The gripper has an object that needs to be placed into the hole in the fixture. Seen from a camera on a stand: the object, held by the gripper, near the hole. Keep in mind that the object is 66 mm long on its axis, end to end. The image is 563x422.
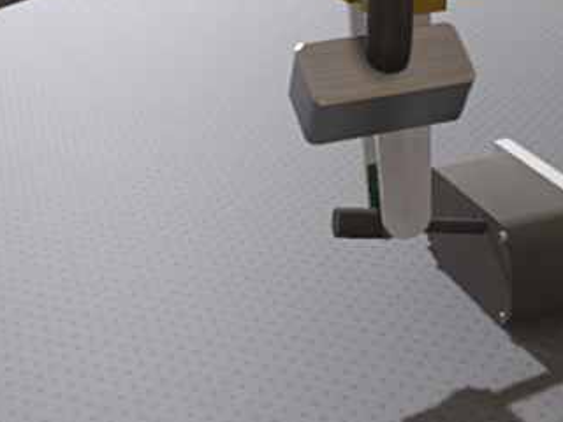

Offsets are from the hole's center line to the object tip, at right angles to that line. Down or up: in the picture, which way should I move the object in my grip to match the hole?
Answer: up
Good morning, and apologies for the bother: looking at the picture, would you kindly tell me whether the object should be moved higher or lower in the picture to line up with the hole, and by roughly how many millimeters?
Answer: Higher, by 2.0 mm
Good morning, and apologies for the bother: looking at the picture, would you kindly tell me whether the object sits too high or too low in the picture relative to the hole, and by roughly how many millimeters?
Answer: Too low, by 2.0 mm
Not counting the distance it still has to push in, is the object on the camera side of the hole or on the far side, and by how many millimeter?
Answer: On the camera side, 10.4 mm.
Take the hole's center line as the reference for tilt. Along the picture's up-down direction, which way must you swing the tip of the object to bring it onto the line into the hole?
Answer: Upward
